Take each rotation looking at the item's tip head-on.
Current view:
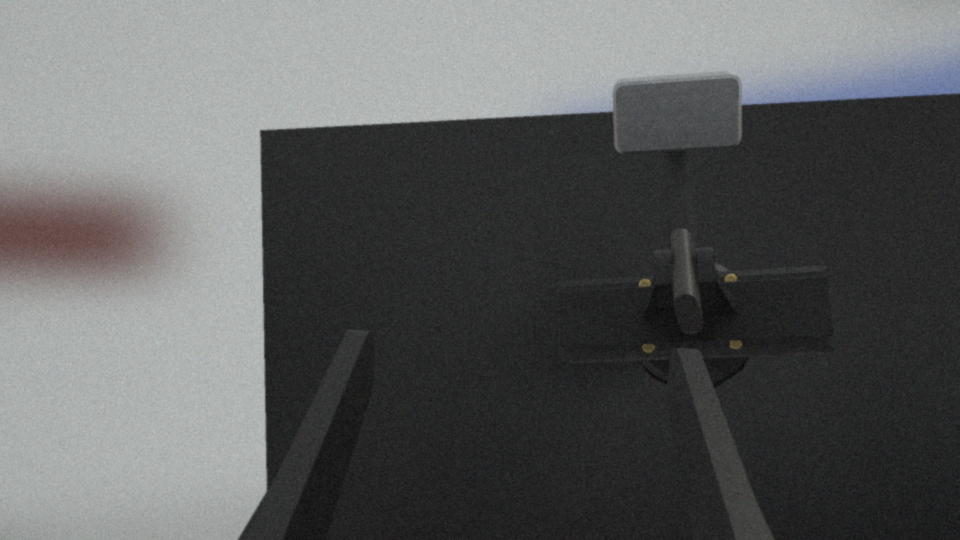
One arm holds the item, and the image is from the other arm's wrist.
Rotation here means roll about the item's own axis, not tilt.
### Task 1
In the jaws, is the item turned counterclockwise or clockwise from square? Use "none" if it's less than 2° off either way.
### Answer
Counterclockwise
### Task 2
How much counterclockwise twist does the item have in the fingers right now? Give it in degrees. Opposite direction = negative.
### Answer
10
